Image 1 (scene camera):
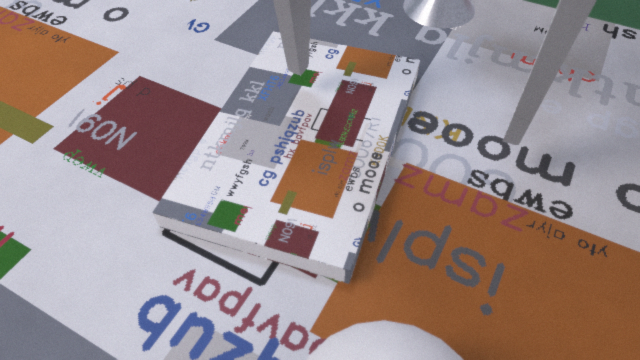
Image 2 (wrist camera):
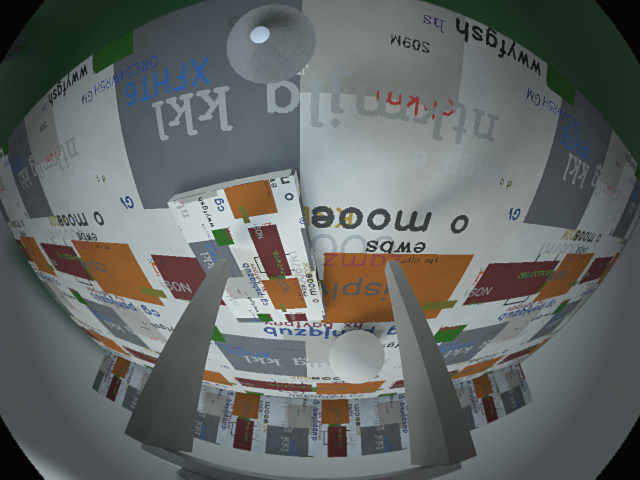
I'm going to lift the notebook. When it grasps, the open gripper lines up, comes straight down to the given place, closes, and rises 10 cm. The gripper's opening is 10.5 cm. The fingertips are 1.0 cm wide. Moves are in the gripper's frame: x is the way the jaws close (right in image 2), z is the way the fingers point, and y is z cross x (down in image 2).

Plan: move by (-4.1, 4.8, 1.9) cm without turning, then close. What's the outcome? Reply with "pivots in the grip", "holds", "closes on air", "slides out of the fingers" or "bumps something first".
holds
